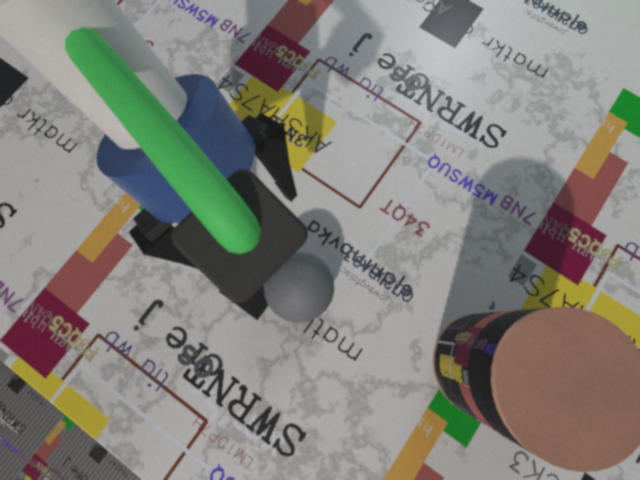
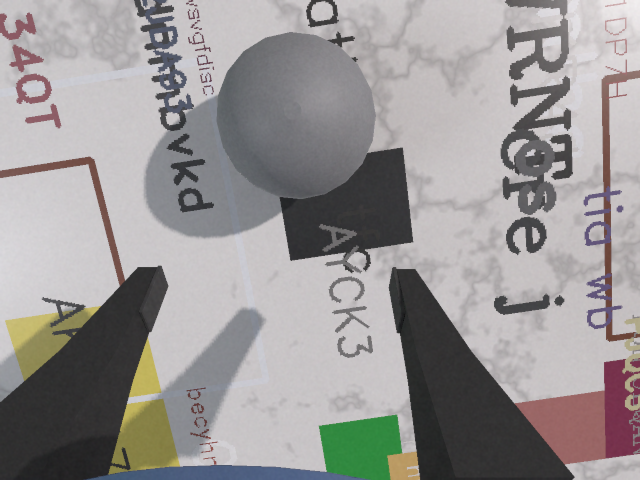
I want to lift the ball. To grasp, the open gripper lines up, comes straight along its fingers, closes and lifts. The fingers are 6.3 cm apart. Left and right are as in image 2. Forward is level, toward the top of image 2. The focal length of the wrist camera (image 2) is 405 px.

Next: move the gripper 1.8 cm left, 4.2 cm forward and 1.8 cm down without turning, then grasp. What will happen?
A finger hits the ball on the way in.
